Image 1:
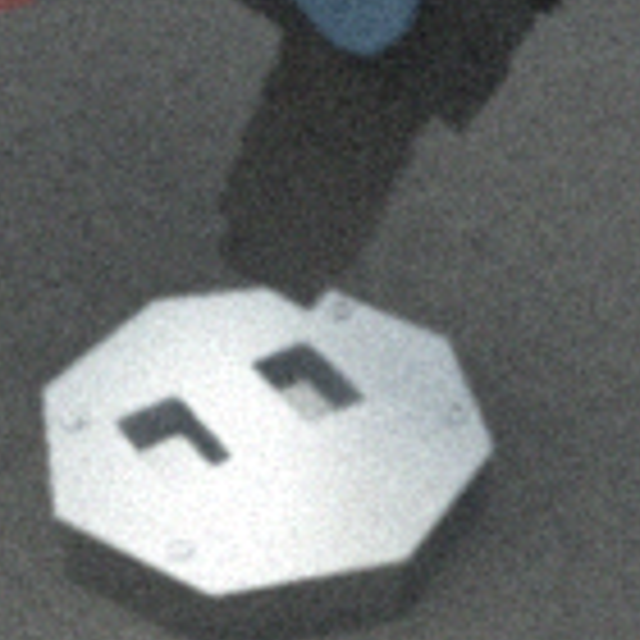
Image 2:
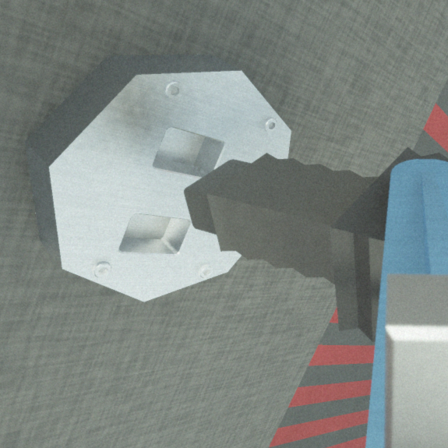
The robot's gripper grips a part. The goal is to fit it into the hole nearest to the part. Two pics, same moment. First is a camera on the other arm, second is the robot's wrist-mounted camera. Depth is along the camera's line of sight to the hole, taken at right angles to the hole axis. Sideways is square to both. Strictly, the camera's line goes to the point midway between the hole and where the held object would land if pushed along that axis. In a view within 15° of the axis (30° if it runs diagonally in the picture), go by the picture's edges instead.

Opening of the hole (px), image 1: [307, 380]
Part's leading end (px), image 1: [274, 271]
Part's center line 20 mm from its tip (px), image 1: [310, 190]
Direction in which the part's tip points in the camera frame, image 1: [-0.43, 0.68, 0.60]
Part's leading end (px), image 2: [212, 192]
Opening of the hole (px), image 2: [190, 154]
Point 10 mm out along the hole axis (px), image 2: [207, 167]
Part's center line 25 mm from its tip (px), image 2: [283, 210]
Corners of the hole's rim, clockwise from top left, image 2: [168, 126], [226, 143], [210, 179], [152, 167]
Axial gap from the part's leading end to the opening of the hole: 24.7 mm
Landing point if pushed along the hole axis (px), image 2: [170, 158]
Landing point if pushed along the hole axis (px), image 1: [277, 367]

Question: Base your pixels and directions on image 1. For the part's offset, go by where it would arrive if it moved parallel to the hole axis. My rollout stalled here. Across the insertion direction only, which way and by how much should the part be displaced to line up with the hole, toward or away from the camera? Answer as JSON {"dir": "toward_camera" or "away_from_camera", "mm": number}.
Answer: {"dir": "toward_camera", "mm": 4.0}

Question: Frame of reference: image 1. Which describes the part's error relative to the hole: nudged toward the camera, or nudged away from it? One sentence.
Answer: It's nudged away from the camera.

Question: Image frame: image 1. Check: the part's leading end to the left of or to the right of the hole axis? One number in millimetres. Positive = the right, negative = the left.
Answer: -6.0

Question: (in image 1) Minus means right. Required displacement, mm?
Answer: -6.0 mm

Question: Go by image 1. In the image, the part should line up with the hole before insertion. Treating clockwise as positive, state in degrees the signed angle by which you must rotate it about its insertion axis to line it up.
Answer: +33°

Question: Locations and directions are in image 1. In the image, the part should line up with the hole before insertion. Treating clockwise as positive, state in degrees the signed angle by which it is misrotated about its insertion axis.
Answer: -33°

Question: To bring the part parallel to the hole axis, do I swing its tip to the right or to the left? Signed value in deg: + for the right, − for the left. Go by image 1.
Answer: 20

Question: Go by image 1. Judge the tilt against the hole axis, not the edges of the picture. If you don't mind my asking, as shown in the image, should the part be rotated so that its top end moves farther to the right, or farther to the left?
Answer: Its top end should move 20° farther to the left.

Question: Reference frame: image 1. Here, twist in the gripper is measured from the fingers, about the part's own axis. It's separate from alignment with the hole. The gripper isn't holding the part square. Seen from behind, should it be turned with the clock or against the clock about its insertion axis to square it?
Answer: It should be turned with the clock.

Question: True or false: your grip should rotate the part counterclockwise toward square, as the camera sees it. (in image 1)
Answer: False

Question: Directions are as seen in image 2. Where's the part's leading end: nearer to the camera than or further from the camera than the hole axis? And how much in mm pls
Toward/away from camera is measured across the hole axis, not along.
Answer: 5.1 mm nearer

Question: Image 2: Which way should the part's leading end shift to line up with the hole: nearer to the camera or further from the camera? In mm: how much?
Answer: 5.1 mm further
